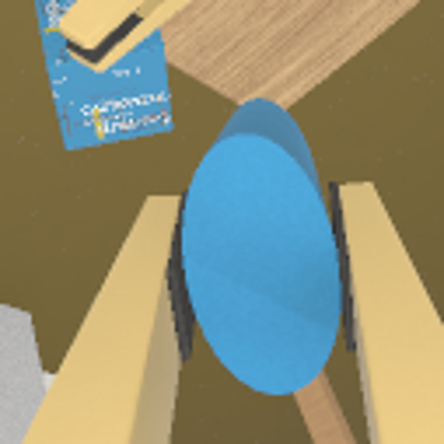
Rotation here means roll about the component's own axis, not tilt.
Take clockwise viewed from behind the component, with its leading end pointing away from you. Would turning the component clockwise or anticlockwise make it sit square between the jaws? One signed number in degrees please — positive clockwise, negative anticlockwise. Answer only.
4
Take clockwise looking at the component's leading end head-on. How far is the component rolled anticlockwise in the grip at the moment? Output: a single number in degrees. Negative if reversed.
-4
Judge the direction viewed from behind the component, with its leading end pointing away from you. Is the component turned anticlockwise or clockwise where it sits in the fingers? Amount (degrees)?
anticlockwise, 4 degrees
